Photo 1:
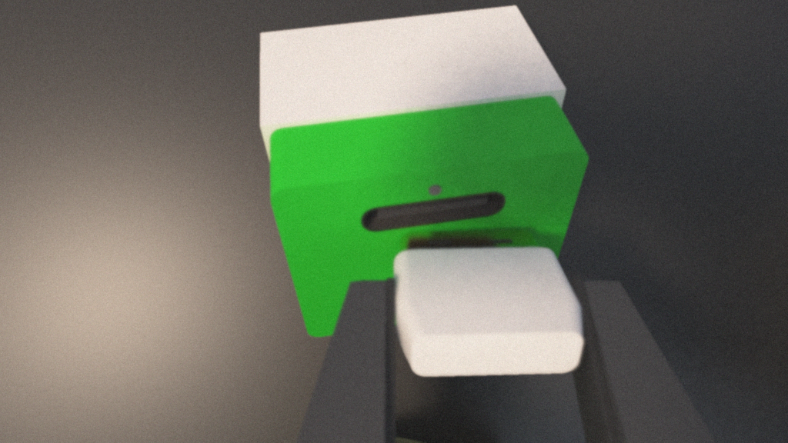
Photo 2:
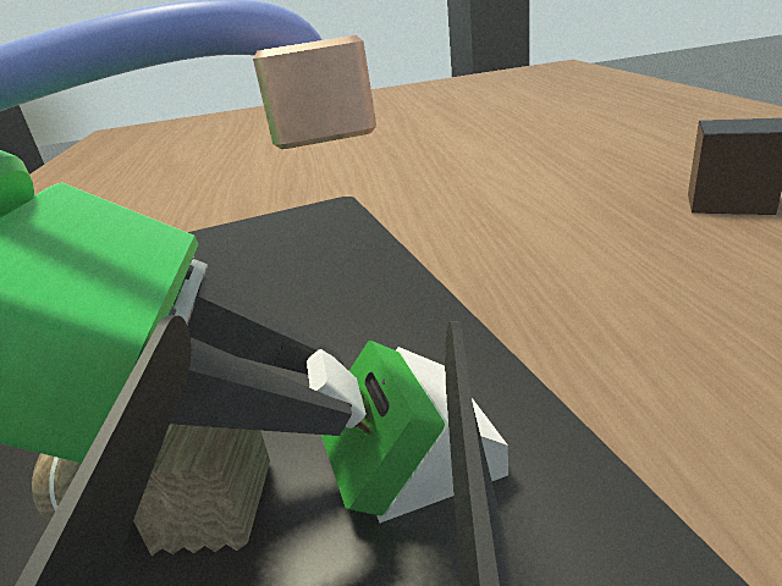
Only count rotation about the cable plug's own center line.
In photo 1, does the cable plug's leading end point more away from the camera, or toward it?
away
